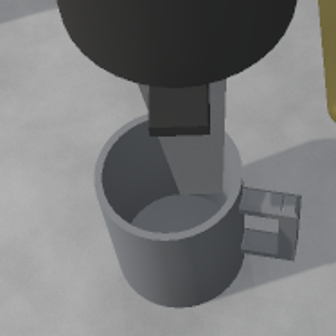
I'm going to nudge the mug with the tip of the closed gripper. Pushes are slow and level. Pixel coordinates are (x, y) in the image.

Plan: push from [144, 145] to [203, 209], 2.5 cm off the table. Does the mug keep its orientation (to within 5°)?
No.
